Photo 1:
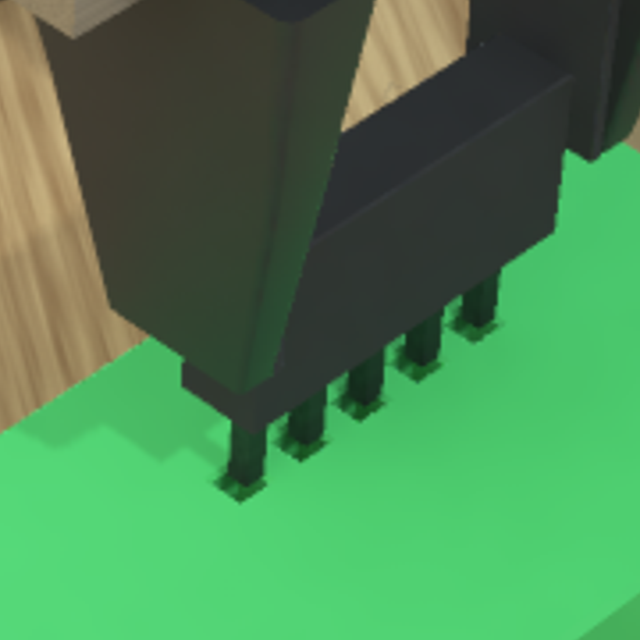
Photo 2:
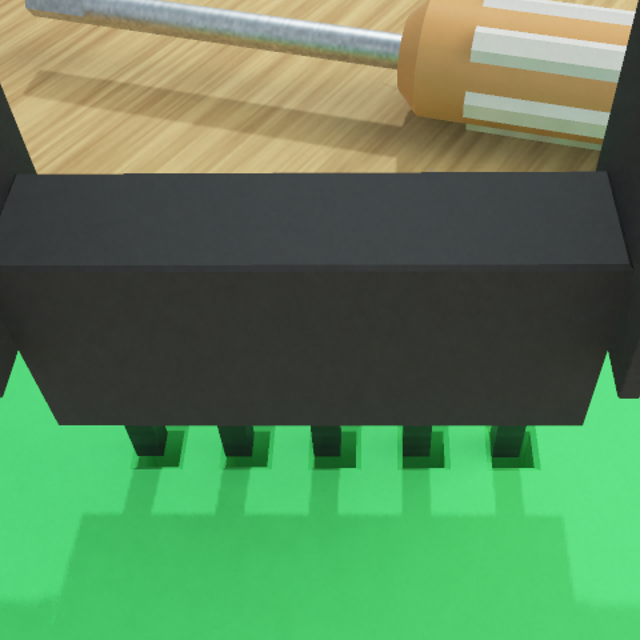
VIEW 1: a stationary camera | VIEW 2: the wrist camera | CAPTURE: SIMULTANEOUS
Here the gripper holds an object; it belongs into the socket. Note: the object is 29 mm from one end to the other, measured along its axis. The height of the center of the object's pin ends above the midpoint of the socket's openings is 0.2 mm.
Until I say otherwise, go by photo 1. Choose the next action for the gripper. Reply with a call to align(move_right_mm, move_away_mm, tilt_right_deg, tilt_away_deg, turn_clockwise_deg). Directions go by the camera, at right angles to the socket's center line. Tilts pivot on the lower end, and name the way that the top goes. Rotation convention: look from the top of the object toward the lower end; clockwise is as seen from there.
align(-0.5, -0.5, 0, 0, 0)
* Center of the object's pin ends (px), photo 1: [364, 395]
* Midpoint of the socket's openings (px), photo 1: [358, 399]
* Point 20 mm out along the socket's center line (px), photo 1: [372, 234]
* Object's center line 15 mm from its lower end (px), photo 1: [374, 272]
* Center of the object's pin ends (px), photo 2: [327, 444]
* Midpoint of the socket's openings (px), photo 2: [335, 446]
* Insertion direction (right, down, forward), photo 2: [0.02, 0.65, 0.76]
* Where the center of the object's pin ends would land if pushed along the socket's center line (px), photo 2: [327, 445]
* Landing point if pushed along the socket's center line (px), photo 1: [364, 396]

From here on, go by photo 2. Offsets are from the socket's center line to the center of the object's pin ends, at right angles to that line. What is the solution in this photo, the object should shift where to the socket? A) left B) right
B

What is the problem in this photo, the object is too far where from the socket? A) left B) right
A
